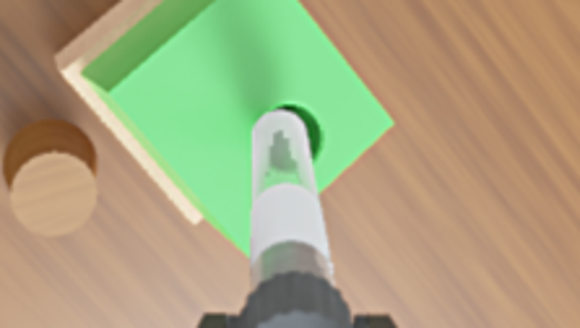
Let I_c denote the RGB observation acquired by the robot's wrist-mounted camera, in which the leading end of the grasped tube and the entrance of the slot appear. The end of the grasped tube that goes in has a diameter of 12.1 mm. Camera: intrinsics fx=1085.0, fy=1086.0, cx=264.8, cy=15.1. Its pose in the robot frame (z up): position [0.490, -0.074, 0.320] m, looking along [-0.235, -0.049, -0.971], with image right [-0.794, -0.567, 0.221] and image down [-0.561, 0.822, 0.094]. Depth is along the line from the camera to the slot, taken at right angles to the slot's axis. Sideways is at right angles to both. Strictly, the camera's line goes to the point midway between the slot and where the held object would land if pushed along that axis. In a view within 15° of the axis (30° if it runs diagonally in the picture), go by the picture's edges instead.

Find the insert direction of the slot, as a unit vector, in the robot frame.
[0.03, 0.09, -1.00]
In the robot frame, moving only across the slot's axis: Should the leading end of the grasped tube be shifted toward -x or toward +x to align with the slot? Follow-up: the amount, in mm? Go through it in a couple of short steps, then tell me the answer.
Move toward the bottom of the picture ≈ -0.7 mm, along [-0.16, 0.98, 0.09]
Move further from the camera ≈ 4.5 mm, along [-0.99, -0.16, -0.04]
x: -0.7 × -0.16 + 4.5 × -0.99 = -4.3 mm
So: 4.3 mm -x
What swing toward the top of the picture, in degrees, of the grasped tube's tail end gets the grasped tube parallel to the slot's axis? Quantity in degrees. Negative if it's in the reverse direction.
13
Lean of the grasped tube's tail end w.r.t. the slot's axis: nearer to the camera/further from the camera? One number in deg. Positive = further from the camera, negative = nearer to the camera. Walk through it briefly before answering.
Tip at [279, 136]
50 mm back along its center line: [285, 210]
If it were straight, that would be at [366, 176]
The difference has a component of 54.6 px nearer to the camera
At about 5.31 px/mm, that's 54.6 / 5.31 = 10.3 mm
Its tail end leans asin(10.3 / 50) = 12° that way, so its tip points further from the camera
So: -12
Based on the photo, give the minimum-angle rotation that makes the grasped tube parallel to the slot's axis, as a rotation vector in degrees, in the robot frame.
[15, -10, -1]
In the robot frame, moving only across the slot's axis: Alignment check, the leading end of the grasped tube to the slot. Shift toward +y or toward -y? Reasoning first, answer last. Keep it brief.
Move toward the bottom of the picture ≈ -0.7 mm, along [-0.16, 0.98, 0.09]
Move further from the camera ≈ 4.5 mm, along [-0.99, -0.16, -0.04]
y: -0.7 × 0.98 + 4.5 × -0.16 = -1.4 mm
So: -y
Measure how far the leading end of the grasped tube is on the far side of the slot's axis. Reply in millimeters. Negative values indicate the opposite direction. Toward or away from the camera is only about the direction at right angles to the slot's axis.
-4.5
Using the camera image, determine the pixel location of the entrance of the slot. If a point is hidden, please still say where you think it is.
[290, 137]
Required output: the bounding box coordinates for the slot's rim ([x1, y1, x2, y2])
[258, 104, 322, 171]
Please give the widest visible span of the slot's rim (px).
67
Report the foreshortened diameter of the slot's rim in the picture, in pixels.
63
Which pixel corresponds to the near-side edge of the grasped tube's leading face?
[257, 125]
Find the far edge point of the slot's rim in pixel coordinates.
[319, 150]
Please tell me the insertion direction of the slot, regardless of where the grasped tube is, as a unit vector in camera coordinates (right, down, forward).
[-0.29, -0.03, 0.96]
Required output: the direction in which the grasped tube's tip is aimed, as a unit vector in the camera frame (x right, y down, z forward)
[-0.01, -0.15, 0.99]
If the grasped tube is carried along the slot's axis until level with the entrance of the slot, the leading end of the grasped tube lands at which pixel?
[272, 133]
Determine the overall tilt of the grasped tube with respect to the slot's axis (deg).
18
